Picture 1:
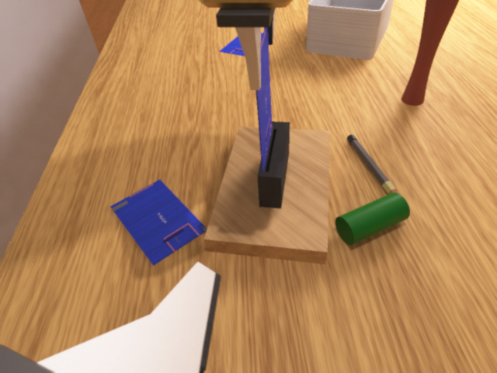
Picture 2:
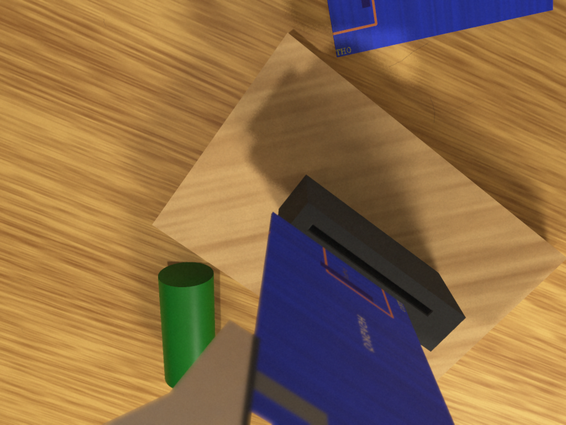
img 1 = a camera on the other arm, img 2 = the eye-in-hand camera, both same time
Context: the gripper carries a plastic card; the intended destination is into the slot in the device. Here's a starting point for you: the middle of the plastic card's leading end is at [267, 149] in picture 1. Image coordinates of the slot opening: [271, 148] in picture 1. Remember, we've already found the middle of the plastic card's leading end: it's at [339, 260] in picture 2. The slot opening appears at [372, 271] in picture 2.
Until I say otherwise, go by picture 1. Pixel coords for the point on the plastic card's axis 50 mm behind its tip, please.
[264, 93]

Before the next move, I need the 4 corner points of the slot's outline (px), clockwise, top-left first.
[273, 129], [276, 129], [268, 171], [265, 171]

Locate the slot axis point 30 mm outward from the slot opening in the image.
[270, 119]

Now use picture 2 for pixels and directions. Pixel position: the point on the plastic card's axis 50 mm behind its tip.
[359, 353]

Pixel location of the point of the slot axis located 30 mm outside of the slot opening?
[386, 317]

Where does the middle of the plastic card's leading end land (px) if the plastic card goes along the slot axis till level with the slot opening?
[336, 244]

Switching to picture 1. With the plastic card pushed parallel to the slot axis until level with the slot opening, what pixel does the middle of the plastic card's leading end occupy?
[267, 162]

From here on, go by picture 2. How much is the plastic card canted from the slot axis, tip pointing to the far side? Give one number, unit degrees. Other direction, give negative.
1

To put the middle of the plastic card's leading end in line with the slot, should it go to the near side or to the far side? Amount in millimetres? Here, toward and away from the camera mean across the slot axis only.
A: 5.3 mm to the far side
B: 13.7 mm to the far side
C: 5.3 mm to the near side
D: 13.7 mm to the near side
B

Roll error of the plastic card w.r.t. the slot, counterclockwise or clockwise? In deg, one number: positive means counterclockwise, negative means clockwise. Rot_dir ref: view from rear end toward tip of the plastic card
0
